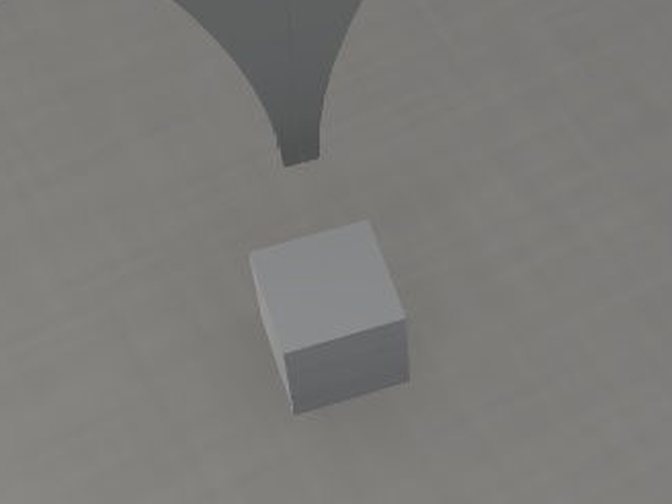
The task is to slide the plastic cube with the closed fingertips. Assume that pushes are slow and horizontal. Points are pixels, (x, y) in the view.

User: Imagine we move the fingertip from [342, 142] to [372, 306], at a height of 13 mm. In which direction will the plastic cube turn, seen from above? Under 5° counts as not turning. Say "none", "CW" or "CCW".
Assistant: CW
